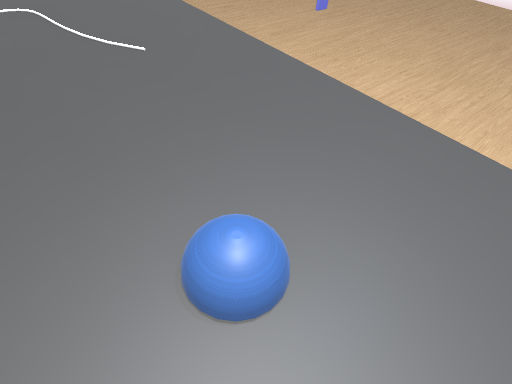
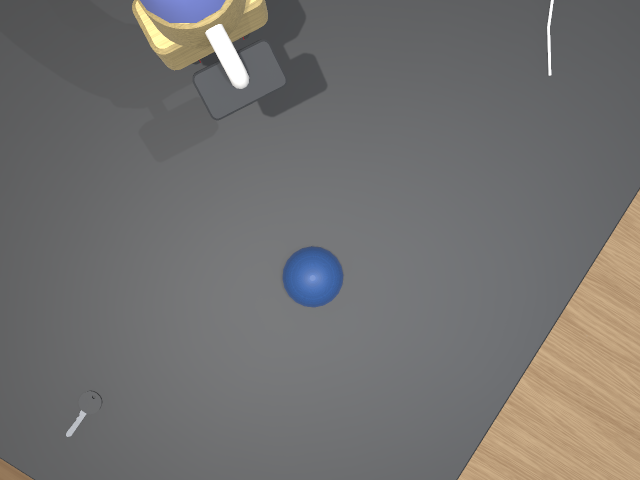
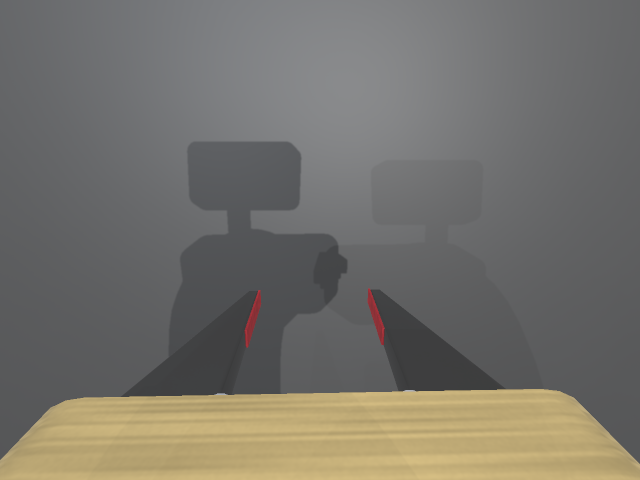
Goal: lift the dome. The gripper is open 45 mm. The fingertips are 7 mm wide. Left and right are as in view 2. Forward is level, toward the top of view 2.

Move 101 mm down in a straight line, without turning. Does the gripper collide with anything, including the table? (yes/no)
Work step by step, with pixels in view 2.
Path of the gripper's tip: [221, 48] to [233, 73]
Height above the table: 110 mm to 9 mm
Nothing is in the way.
Answer: no
